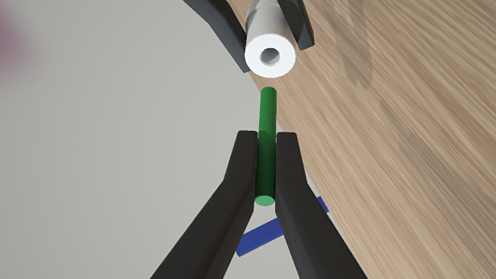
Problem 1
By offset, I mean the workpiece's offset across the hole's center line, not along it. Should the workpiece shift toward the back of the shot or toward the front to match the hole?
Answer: Toward the front

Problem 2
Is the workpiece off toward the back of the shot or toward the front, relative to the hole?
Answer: Toward the back

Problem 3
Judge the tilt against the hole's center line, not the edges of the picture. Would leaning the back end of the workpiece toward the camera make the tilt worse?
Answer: No

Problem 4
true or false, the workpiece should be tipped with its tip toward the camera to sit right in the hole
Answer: false

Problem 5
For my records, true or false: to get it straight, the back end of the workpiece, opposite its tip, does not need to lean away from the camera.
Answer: True
